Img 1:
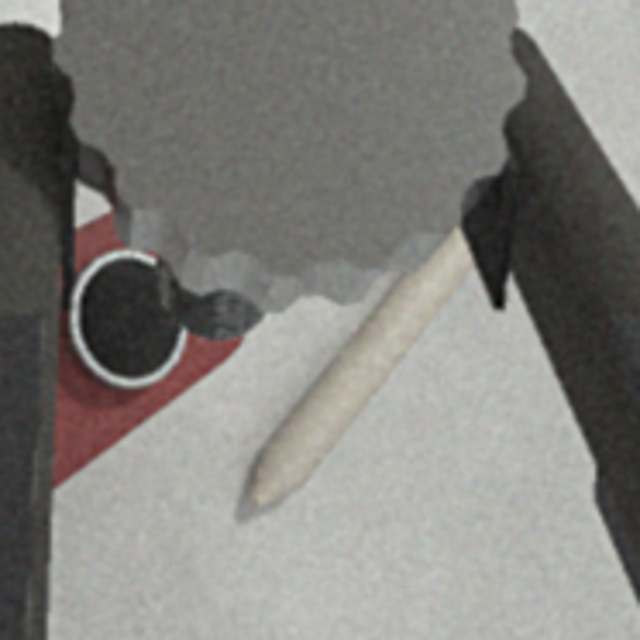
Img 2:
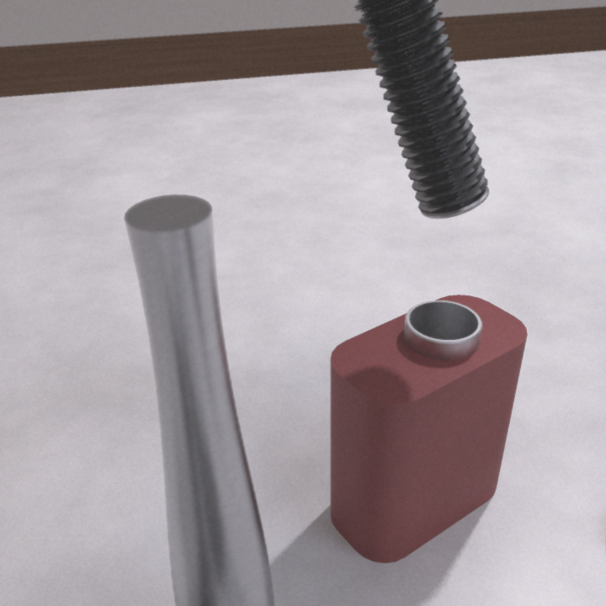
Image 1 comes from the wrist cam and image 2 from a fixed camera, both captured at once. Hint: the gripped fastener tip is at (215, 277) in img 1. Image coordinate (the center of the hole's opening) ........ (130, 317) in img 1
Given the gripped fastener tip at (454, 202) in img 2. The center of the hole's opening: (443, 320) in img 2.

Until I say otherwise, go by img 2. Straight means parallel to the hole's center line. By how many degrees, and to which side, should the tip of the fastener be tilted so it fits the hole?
21° to the left
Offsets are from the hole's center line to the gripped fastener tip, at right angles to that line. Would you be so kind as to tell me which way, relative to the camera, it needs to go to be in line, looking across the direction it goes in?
Toward the camera
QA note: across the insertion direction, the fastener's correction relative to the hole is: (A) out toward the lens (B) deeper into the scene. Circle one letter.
A
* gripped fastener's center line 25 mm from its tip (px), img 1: (227, 237)
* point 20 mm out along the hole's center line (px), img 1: (172, 303)
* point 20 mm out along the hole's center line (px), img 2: (450, 263)
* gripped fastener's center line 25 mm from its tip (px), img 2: (429, 117)
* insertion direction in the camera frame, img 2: [0.03, 0.83, 0.55]
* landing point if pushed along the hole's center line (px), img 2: (442, 316)
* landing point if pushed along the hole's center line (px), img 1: (130, 306)
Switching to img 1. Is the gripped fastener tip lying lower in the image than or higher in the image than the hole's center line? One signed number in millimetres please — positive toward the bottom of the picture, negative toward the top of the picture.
-1.7
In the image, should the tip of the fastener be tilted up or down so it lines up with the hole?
up
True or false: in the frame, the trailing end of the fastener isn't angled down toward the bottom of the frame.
True
